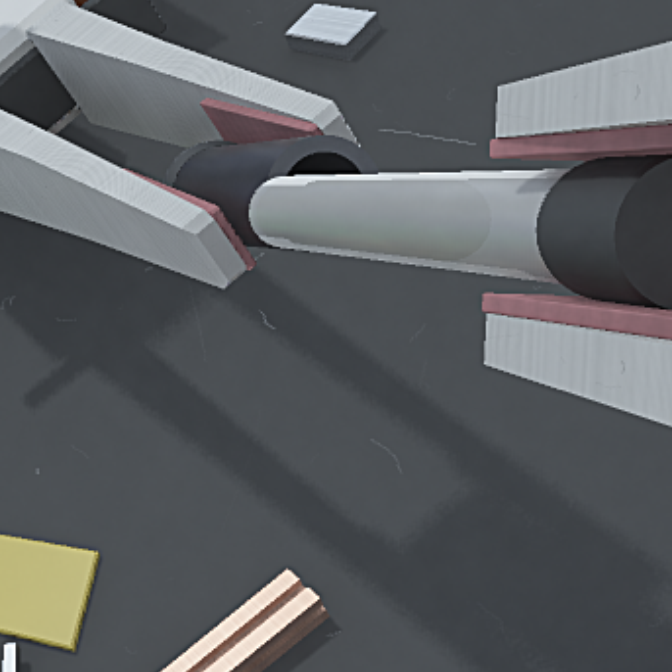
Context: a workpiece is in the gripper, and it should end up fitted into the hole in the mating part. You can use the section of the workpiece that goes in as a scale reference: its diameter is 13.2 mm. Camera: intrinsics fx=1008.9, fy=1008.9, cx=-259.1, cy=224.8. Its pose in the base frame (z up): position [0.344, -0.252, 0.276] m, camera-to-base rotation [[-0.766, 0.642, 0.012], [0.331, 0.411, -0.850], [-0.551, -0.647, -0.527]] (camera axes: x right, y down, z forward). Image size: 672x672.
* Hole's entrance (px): (324, 193)
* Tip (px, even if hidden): (283, 211)
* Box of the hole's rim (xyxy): [282, 151, 366, 236]
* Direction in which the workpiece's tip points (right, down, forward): [0.07, -0.04, 1.00]
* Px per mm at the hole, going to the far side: 5.3
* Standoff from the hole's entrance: 2.3 mm
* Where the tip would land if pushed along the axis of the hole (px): (277, 211)
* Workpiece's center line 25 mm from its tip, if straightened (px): (367, 213)
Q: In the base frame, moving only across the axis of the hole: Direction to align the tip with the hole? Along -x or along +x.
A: -x
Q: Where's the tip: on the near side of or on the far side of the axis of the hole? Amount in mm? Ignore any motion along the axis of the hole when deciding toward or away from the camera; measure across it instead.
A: 8.8 mm to the near side
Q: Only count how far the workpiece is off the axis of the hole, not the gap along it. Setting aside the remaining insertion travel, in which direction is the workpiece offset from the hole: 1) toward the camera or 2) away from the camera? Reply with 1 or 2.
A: 1
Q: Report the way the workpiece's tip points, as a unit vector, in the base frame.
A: [-0.07, -0.84, -0.54]
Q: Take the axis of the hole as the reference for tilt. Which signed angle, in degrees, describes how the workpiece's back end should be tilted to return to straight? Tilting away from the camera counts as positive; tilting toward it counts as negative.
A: +4°
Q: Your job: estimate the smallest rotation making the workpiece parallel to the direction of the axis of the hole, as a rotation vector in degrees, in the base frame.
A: [-2, -2, 3]
